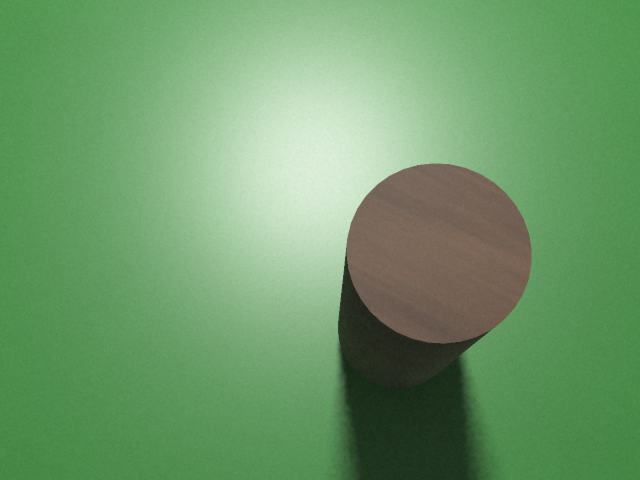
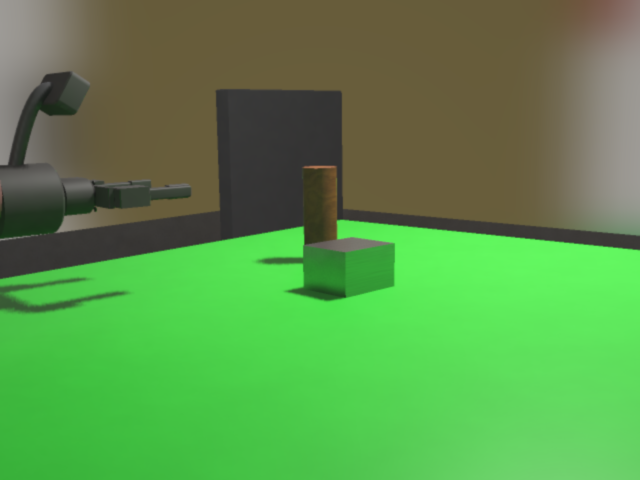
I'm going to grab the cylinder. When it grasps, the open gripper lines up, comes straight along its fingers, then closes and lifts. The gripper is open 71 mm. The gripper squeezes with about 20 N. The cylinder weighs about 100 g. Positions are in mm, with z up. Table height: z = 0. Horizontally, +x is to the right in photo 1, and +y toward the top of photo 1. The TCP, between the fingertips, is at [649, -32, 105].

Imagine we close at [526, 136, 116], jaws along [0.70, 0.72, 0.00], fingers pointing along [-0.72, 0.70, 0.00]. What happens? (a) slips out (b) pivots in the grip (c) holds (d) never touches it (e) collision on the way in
c
